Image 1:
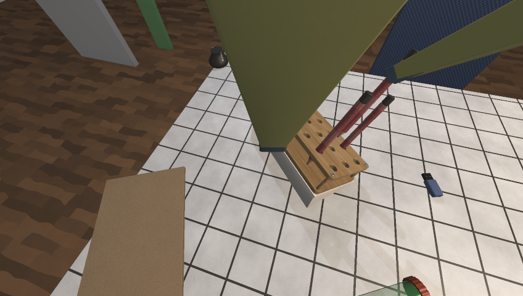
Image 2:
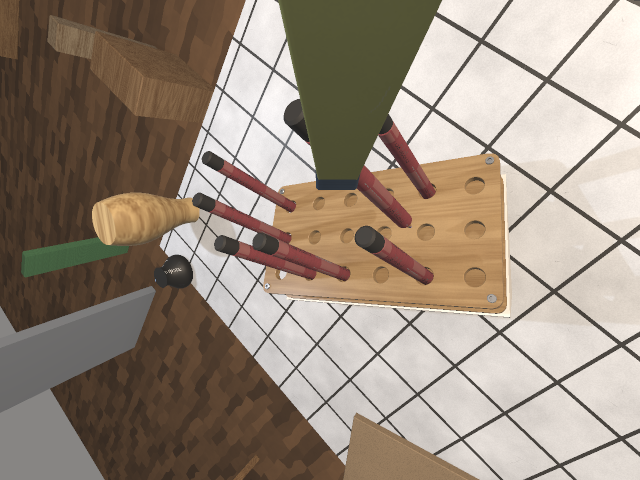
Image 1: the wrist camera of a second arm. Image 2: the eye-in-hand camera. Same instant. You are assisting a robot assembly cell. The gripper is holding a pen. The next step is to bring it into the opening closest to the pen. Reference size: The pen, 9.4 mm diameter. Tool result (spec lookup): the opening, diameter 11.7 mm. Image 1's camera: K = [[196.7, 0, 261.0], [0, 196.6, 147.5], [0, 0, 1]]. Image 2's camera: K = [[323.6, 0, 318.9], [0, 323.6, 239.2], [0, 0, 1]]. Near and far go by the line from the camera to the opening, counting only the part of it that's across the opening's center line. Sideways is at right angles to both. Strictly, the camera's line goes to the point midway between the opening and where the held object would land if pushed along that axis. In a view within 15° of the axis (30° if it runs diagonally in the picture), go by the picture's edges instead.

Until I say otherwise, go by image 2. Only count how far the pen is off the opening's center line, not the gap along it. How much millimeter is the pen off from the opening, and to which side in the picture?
4 mm to the left
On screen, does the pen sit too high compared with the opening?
No
